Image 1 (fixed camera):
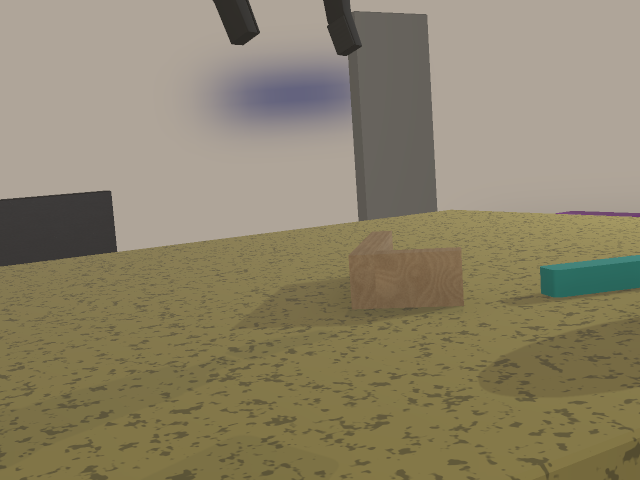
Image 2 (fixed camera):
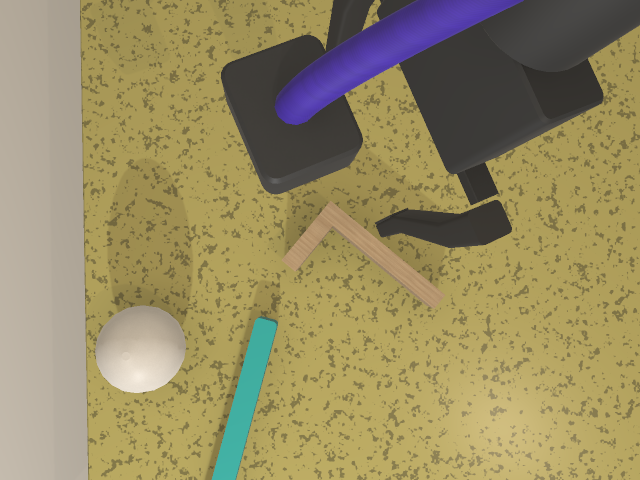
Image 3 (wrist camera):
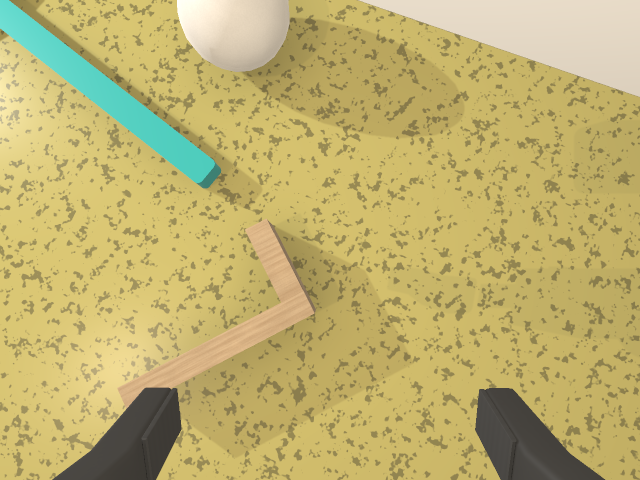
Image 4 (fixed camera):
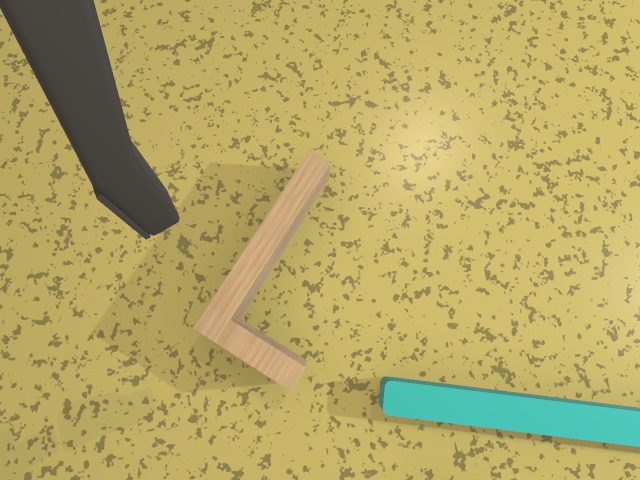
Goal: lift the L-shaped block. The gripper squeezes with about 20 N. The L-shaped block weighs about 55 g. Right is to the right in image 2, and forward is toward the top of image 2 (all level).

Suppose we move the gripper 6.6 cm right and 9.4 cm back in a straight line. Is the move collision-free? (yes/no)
yes
